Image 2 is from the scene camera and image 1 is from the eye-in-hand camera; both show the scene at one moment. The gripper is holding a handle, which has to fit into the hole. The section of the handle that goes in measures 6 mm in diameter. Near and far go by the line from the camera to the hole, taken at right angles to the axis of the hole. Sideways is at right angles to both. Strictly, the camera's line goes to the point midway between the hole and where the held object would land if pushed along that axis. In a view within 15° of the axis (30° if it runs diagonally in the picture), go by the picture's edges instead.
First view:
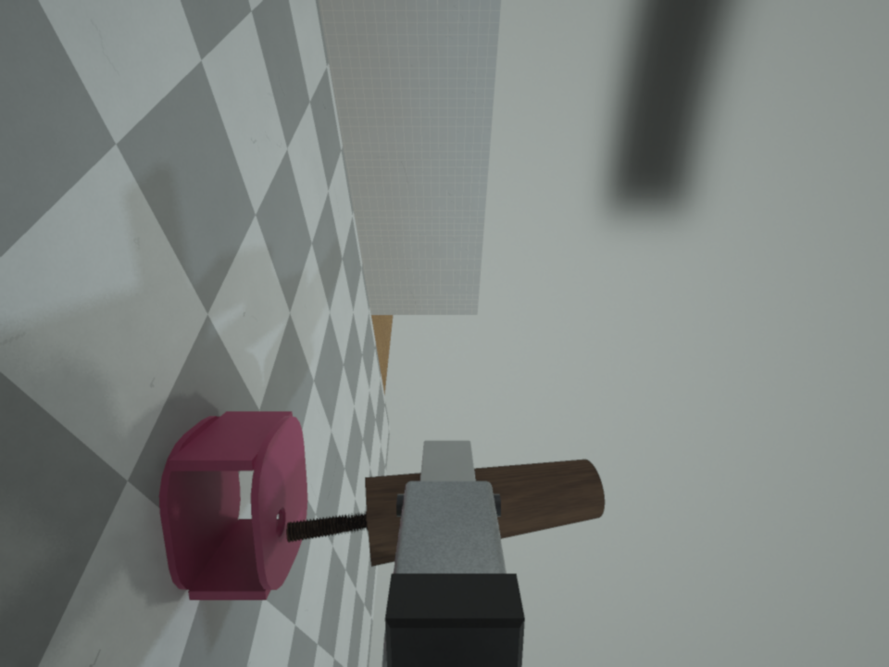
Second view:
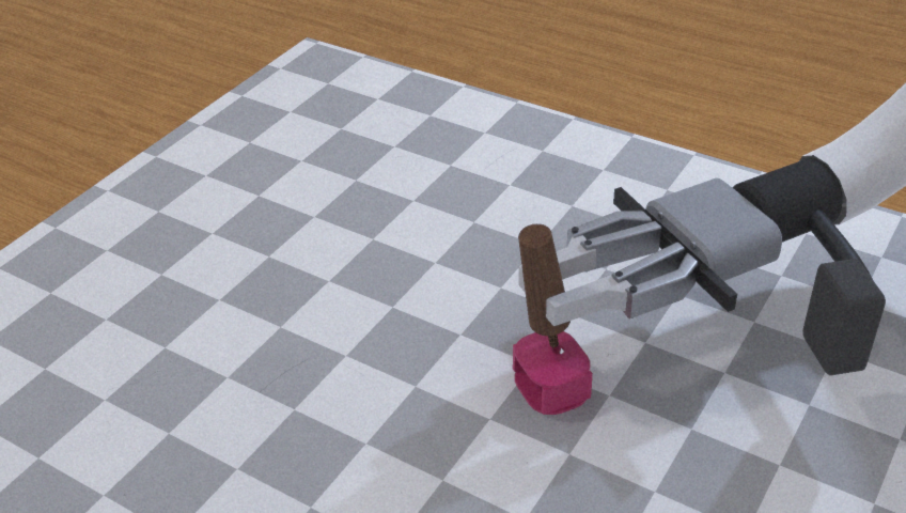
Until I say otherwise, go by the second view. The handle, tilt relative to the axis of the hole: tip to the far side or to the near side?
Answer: Far side
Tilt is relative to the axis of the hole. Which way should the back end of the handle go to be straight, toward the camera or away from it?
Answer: Away from the camera, by 7°.
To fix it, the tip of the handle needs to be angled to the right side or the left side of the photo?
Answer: It needs to be angled to the left side.
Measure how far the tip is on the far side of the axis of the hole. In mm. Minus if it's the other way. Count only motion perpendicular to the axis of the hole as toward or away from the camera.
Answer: 3.1
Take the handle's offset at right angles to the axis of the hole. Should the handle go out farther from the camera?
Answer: No
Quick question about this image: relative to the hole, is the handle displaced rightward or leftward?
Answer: It's displaced leftward.
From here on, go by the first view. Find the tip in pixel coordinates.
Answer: (287,532)
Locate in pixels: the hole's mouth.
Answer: (280,522)
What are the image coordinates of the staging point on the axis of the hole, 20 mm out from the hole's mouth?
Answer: (348,522)
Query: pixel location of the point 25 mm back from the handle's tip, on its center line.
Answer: (371,520)
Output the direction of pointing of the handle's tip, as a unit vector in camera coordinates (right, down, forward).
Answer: [-0.98, 0.08, -0.17]
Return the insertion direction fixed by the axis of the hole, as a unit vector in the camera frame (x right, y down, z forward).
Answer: [-1.00, 0.00, 0.00]
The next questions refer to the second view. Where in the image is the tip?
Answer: (554,344)
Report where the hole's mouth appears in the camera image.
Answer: (558,349)
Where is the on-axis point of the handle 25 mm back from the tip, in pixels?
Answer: (549,318)
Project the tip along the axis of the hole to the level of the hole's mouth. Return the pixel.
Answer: (554,345)
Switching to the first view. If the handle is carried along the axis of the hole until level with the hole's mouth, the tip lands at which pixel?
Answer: (282,532)
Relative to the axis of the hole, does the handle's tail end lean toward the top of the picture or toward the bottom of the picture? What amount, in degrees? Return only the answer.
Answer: 8 deg up
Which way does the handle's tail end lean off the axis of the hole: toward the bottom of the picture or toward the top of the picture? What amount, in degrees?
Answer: 8 deg up
